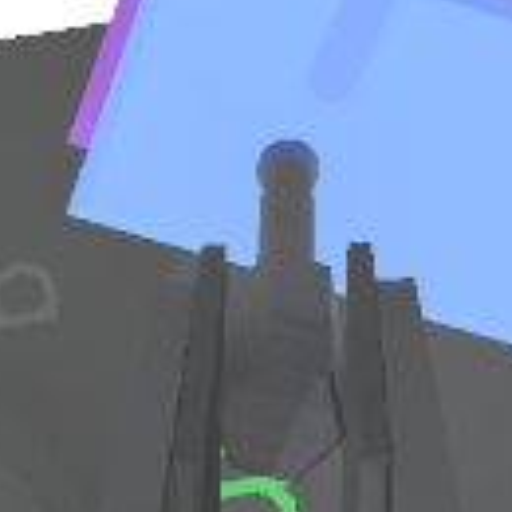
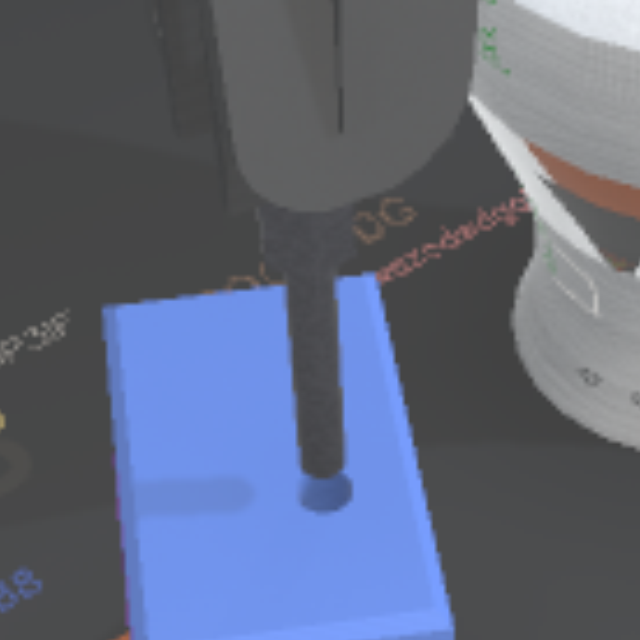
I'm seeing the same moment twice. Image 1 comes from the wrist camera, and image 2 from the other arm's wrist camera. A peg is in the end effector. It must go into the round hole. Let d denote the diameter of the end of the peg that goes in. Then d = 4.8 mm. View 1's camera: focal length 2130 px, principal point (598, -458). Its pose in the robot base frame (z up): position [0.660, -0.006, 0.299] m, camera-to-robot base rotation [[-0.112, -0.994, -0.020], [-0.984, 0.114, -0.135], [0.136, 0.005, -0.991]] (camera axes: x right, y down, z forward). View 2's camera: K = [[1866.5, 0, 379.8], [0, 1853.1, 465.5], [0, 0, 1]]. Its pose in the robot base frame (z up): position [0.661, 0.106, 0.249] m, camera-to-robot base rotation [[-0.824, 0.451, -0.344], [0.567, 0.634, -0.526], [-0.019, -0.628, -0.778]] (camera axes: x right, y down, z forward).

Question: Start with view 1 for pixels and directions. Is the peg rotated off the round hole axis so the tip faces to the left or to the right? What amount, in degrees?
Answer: 0°

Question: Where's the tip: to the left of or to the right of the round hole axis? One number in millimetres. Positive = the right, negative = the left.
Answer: 0.0
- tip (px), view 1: (287, 185)
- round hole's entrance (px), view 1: (288, 169)
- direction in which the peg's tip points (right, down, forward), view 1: [-0.14, -0.01, 0.99]
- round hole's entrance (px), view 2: (324, 490)
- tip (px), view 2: (322, 461)
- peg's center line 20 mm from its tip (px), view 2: (313, 327)
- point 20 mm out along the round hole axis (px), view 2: (315, 362)
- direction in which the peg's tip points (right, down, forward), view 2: [0.02, 0.63, 0.78]
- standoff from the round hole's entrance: 4.9 mm
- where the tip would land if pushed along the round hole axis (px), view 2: (324, 490)
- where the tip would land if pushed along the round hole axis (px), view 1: (288, 169)
